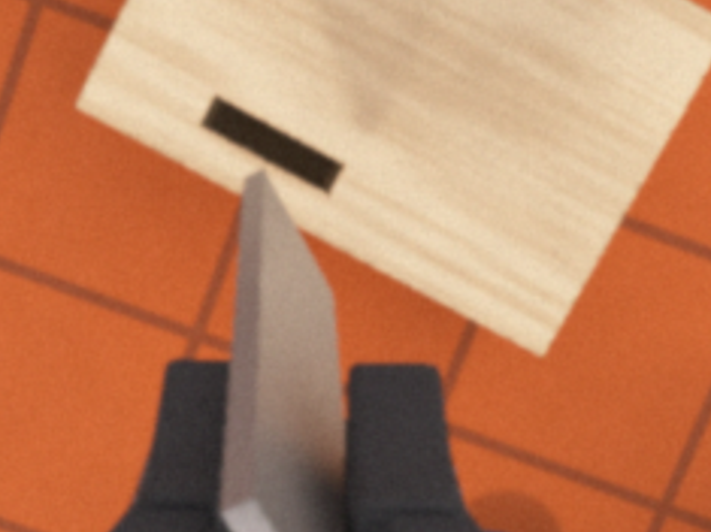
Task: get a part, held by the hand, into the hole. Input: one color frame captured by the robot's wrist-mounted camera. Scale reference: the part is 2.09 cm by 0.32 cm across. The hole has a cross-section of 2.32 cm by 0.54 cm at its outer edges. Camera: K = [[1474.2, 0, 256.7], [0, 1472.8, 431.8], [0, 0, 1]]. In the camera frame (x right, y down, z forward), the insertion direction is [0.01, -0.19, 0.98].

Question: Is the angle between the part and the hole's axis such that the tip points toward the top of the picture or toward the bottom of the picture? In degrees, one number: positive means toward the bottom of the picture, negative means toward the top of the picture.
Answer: -15.9
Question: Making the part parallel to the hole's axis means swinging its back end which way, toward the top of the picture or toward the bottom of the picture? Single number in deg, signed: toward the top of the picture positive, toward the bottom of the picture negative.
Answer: 15.9
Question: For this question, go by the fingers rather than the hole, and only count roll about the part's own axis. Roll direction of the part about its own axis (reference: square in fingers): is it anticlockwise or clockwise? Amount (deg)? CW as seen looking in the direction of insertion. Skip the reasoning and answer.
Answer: anticlockwise, 28.4 degrees
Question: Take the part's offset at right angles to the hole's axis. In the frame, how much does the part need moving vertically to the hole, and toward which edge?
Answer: 12 mm, toward the top edge
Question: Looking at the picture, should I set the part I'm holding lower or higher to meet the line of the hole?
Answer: higher
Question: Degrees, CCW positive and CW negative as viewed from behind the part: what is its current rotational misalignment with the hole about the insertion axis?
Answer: -34.2°
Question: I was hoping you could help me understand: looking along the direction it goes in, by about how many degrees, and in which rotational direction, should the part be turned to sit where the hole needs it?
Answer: 34.2° counterclockwise
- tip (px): (289, 236)
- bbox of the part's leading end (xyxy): [243, 166, 333, 303]
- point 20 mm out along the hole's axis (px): (272, 145)
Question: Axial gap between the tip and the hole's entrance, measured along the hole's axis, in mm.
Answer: Hard to tell from nearly end-on: about 10 to 35 mm. A side view would settle it.
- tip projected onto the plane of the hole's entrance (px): (287, 224)
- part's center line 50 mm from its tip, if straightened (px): (294, 266)
